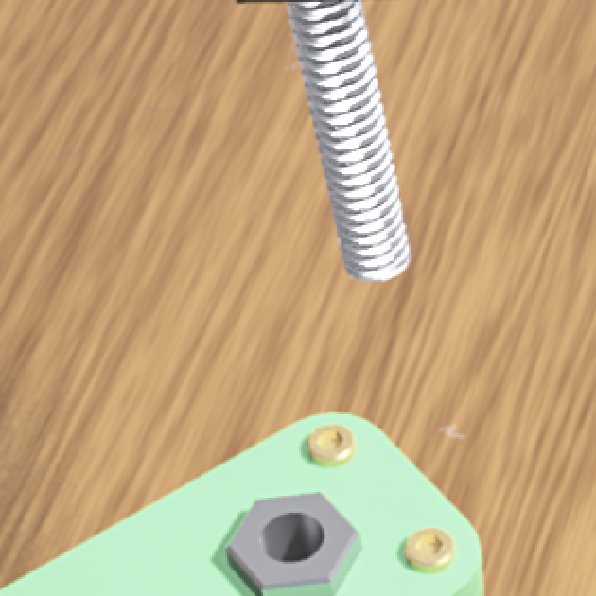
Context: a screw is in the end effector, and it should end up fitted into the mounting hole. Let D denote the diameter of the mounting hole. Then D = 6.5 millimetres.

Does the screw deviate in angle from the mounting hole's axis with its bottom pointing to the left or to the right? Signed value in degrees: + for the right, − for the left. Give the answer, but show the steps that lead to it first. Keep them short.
Bottom at (377, 262)
20 mm back along its center line: (337, 69)
If it were straight, that would be at (357, 85)
The difference has a component of 16.9 px to the left
At about 12.47 px/mm, that's 16.9 / 12.47 = 1.4 mm
Its tail end leans asin(1.4 / 20) = 4° that way, so its bottom points to the right
Answer: 4
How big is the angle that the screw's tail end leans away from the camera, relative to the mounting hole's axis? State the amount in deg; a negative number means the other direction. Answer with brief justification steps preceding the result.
If it were straight, the screw would be seen about 45° from end-on
It's seen about 52° from end-on
Its tail end leans 52 - 45 = 7° further from the camera, so its bottom points nearer to the camera
Answer: 7
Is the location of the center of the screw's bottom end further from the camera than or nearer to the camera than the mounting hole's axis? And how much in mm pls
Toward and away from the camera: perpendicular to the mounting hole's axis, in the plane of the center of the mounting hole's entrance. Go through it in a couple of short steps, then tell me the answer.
Bottom at (377, 262), mounting hole at (292, 537)
Gap along the axis ≈ 39.4 mm
Pushed straight in, it lands at (408, 540)
Its miss has a component of 18.7 px nearer to the camera
Scale that way ≈ 7.79 px/mm
Offset = 18.7 / 7.79 = 2.4 mm
Answer: Nearer, 2.4 mm
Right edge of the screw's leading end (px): (409, 256)
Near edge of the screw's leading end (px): (380, 283)
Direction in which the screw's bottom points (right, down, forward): [0.09, 0.69, 0.72]
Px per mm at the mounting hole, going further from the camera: 7.8
